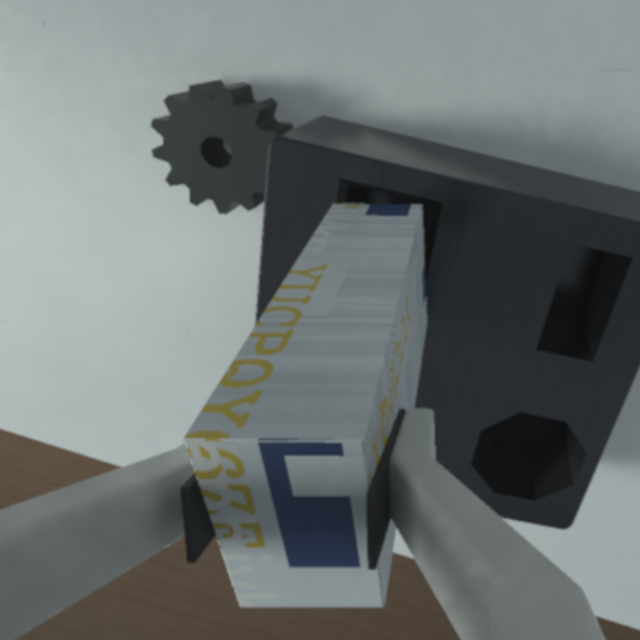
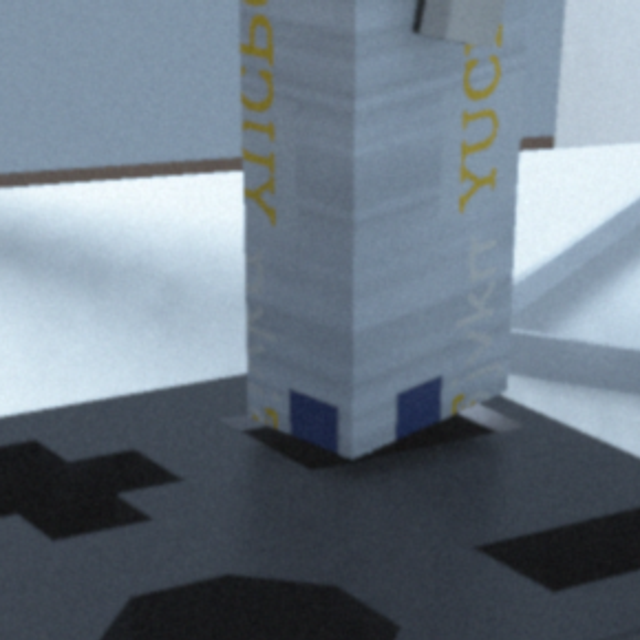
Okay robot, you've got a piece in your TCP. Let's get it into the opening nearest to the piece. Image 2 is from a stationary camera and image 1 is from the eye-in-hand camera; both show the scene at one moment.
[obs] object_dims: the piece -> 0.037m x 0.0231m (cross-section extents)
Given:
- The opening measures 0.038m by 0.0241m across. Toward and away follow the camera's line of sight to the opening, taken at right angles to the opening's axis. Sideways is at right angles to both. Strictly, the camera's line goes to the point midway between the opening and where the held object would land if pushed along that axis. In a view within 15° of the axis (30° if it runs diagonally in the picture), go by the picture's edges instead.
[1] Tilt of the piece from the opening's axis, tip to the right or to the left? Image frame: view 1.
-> Left
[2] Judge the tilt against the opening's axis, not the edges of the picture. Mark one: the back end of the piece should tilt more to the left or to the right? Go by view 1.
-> left
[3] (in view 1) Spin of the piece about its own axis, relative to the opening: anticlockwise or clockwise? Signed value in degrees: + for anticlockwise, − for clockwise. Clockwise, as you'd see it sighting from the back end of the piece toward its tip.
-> 12
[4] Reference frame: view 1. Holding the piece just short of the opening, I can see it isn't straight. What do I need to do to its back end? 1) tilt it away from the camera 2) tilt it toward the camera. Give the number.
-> 2
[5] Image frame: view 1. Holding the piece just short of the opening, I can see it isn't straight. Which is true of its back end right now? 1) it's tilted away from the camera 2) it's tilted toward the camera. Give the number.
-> 1
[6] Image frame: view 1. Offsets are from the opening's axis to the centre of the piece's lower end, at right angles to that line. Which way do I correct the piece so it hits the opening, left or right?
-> left
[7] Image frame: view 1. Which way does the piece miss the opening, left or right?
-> right
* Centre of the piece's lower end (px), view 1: [383, 266]
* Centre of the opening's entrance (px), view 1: [379, 260]
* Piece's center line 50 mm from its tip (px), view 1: [342, 388]
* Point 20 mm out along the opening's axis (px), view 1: [363, 291]
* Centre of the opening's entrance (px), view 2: [372, 422]
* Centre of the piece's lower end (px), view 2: [379, 404]
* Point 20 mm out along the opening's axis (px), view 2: [376, 303]
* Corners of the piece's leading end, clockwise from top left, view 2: [248, 418], [403, 355], [507, 391], [352, 460]
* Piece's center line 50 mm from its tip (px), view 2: [384, 94]
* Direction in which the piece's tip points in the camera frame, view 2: [0.02, 0.86, 0.51]
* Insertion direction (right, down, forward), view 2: [-0.01, 0.90, 0.44]
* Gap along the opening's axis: 3.5 mm
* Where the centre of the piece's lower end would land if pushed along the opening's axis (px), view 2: [378, 425]
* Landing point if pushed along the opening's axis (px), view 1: [385, 261]
